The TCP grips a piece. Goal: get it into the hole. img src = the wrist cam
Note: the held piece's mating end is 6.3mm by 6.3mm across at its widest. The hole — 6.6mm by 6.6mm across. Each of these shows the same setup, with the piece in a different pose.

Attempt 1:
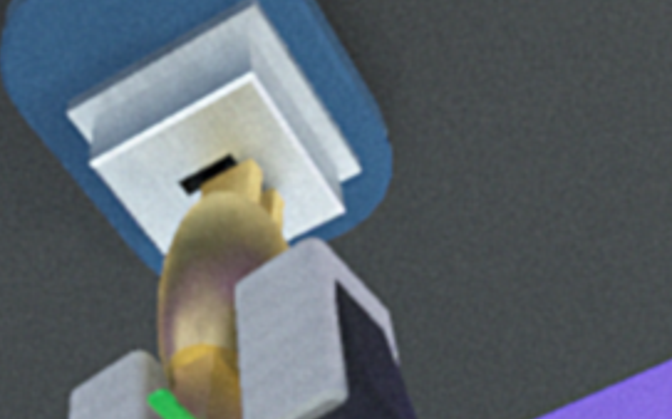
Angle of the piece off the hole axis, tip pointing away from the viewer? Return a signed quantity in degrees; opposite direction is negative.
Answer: 0
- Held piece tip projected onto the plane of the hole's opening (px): (243, 188)
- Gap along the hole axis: 0.6 mm

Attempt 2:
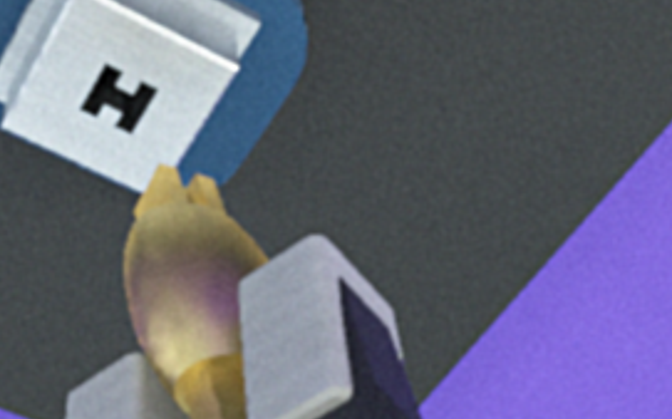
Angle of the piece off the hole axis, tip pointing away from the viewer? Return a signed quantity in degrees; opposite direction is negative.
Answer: 0
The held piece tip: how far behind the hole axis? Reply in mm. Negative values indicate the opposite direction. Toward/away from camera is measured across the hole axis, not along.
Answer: 2.6
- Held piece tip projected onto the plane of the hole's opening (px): (173, 123)
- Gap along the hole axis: 14.3 mm

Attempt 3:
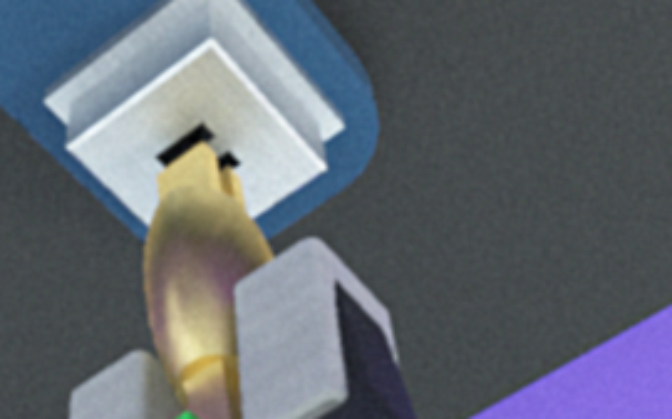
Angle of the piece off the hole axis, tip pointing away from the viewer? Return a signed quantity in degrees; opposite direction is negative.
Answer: -5
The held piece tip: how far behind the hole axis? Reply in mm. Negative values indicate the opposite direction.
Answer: 0.1
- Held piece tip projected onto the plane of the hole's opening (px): (197, 161)
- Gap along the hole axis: 2.7 mm

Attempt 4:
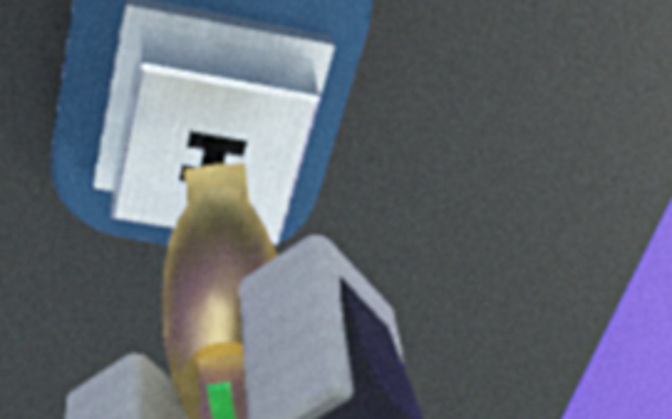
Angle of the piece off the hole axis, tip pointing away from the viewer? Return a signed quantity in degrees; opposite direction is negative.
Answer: -2
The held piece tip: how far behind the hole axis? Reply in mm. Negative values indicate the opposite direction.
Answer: -2.0
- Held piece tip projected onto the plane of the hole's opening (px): (216, 144)
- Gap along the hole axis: 9.1 mm

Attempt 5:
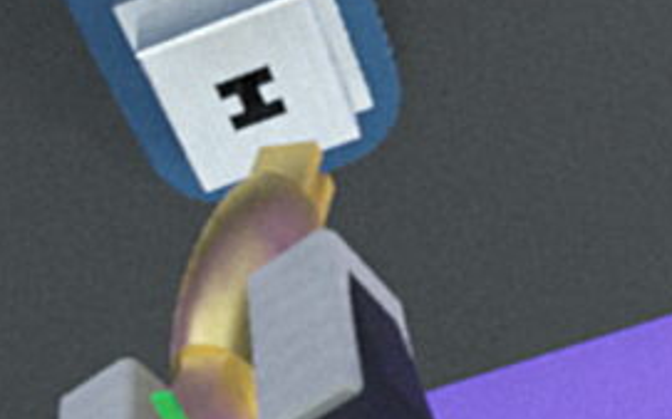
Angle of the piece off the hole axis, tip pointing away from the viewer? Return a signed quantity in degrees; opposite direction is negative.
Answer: -5
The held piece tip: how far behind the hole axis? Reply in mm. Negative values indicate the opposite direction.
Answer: -1.1
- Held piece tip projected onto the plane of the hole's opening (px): (286, 86)
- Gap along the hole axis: 16.5 mm

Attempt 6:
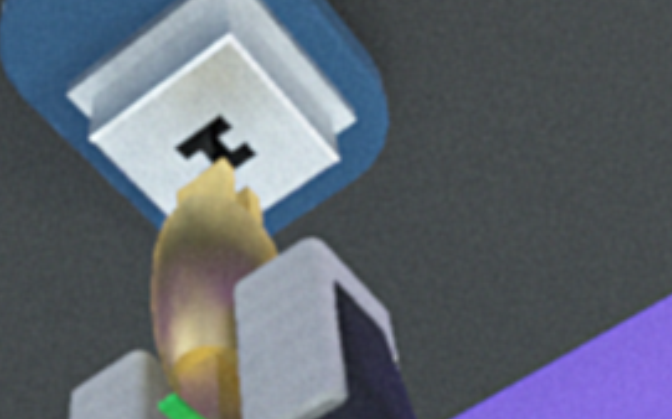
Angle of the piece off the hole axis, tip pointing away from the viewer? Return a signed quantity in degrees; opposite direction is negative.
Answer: 0
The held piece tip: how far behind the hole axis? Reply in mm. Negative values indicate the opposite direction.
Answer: 0.0
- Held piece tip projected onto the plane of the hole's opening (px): (215, 151)
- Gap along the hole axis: 8.2 mm

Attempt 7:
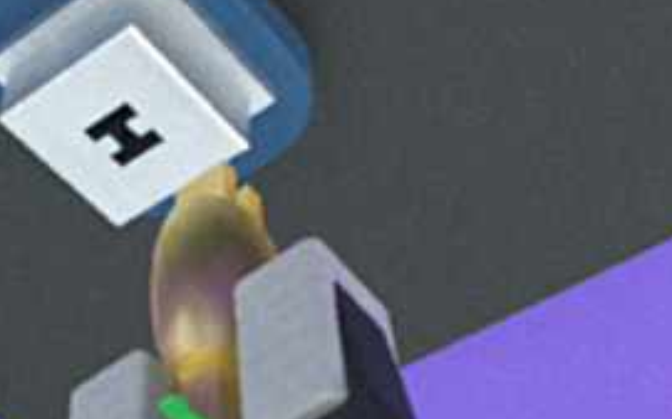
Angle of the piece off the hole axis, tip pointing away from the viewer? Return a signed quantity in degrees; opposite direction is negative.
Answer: 7
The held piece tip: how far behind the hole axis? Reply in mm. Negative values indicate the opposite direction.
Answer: -1.4
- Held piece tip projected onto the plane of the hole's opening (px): (221, 135)
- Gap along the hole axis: 9.6 mm

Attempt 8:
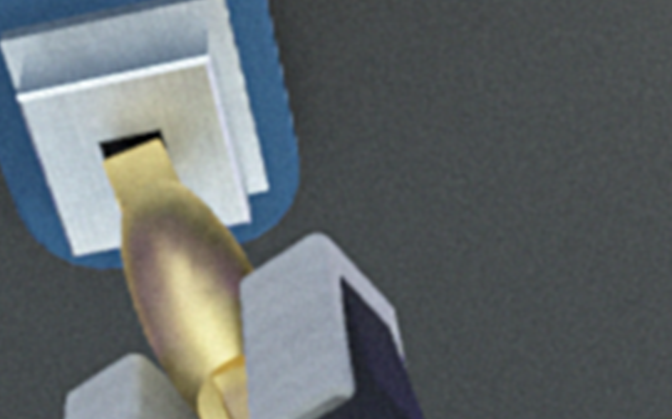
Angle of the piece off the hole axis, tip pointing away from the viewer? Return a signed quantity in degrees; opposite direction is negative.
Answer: -9
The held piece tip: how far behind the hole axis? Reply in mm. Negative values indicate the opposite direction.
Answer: 0.0
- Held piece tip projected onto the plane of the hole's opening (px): (137, 162)
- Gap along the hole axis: 1.7 mm
